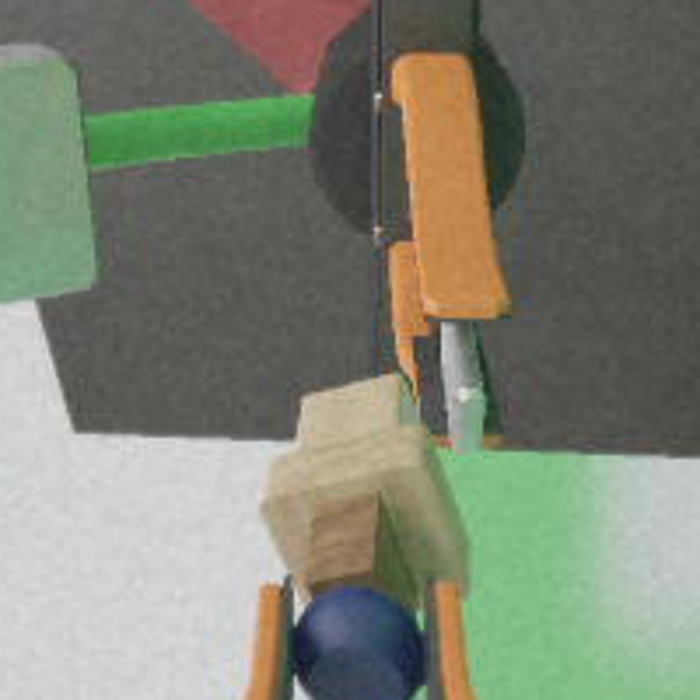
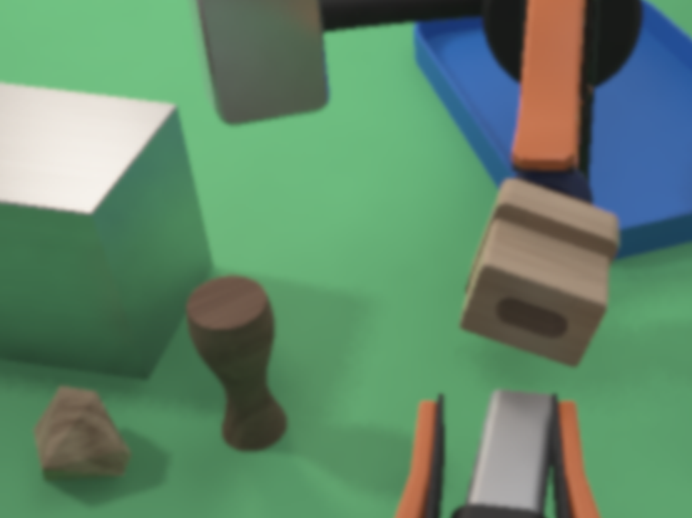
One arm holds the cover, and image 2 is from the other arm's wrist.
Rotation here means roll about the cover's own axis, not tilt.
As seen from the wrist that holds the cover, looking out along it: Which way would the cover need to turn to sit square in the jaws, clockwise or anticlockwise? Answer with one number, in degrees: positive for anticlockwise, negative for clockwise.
-18.4

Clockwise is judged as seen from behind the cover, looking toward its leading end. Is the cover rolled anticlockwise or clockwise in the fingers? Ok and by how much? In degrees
18.4° anticlockwise

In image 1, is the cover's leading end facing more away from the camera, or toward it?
away
